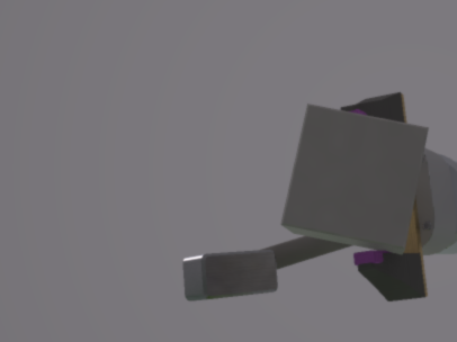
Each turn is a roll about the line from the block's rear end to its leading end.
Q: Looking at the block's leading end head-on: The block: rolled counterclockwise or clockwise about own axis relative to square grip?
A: clockwise

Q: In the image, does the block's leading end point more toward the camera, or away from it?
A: toward

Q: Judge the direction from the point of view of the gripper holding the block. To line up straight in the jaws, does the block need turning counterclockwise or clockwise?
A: clockwise
